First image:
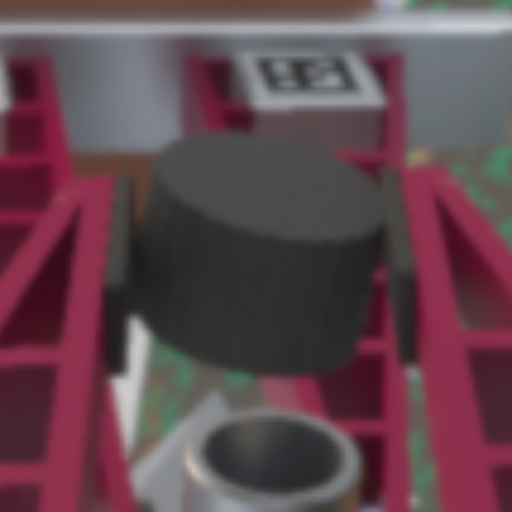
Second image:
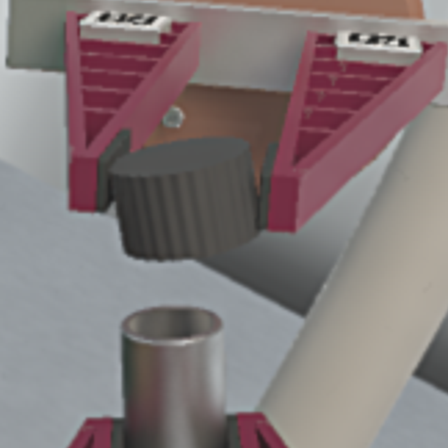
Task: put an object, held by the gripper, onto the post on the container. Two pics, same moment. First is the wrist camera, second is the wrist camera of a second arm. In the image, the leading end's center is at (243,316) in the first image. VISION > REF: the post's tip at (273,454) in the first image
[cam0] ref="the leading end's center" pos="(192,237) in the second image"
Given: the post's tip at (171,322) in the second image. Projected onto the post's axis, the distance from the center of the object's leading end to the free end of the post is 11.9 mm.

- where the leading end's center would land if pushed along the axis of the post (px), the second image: (195,322)
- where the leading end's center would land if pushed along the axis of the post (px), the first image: (234,454)
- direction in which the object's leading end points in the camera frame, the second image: [0.17, 0.97, 0.20]
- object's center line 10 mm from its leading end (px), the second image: (180,165)
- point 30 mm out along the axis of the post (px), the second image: (164,105)
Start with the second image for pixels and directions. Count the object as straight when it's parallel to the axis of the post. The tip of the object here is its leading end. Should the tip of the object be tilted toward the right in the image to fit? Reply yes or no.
no
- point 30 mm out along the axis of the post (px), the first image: (298,102)
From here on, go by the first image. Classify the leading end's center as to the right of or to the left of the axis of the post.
left
